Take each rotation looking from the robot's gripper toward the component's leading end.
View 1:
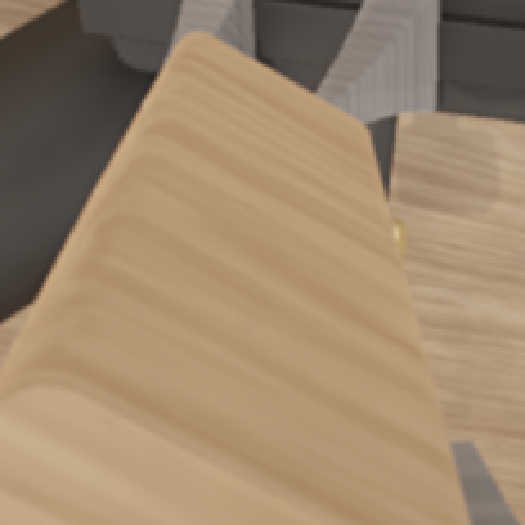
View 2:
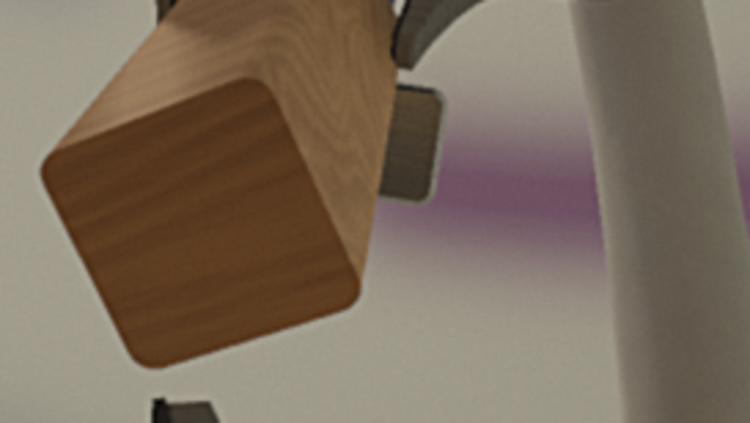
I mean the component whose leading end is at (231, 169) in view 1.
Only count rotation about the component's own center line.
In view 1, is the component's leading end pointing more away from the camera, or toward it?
away

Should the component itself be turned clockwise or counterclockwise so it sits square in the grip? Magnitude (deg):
counterclockwise, 30°

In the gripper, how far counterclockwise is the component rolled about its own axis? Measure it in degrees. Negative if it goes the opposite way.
-30
